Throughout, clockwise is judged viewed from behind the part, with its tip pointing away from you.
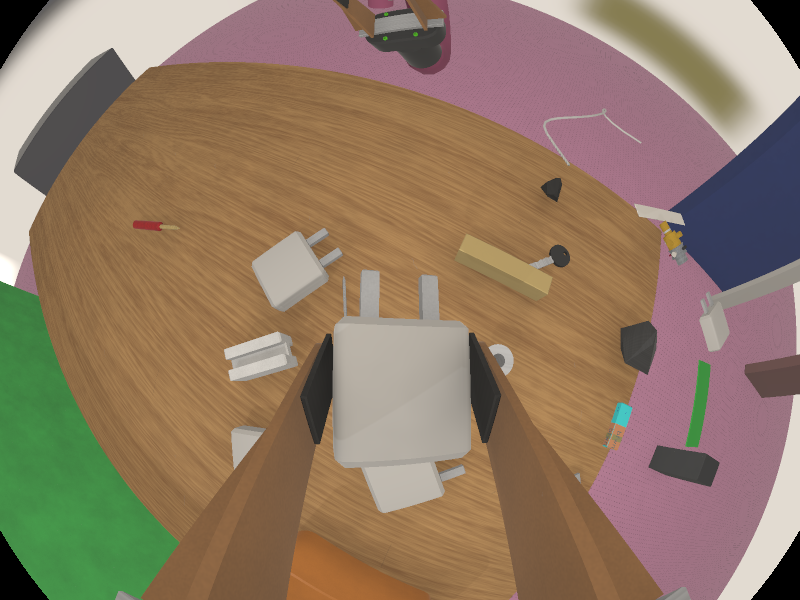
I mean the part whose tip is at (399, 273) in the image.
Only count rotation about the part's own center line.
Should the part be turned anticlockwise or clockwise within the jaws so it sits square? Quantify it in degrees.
anticlockwise, 14.7°
